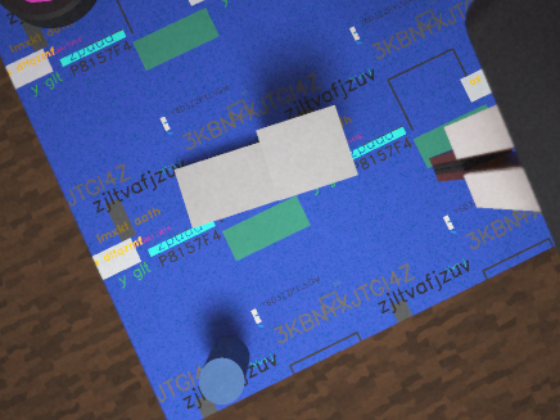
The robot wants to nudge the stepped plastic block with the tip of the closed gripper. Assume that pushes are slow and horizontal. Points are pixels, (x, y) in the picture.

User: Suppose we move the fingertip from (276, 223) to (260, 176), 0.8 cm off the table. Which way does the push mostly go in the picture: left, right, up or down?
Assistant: up

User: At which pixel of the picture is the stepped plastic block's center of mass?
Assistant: (291, 162)

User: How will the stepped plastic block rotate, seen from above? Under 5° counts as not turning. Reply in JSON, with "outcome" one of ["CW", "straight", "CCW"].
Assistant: {"outcome": "CW"}
